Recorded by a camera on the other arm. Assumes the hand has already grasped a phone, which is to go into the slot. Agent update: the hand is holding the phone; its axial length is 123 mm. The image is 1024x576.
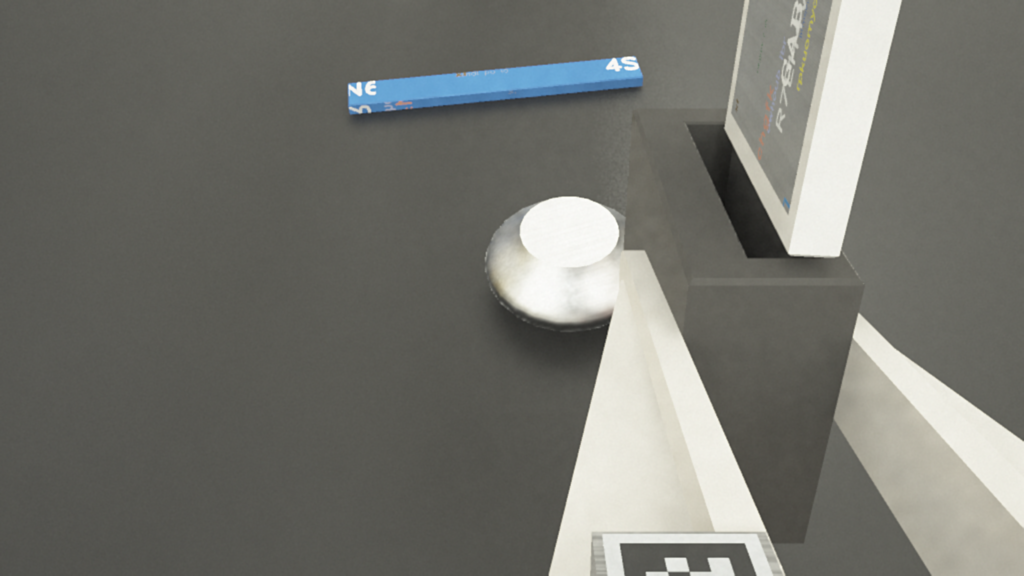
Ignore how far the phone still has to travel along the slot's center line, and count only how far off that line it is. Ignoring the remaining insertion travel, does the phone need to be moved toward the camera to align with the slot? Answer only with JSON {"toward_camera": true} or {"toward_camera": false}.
{"toward_camera": false}

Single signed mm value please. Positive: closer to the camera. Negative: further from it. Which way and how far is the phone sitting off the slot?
5

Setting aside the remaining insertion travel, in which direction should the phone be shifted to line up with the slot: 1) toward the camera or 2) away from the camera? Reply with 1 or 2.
2

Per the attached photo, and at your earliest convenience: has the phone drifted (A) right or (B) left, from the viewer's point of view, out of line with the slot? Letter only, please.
A

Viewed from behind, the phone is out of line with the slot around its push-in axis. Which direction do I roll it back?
Counterclockwise

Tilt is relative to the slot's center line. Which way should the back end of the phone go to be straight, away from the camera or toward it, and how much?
Toward the camera, 2 degrees.

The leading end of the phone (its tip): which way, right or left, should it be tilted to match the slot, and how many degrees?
Right, 2°

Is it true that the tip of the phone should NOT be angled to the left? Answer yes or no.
yes
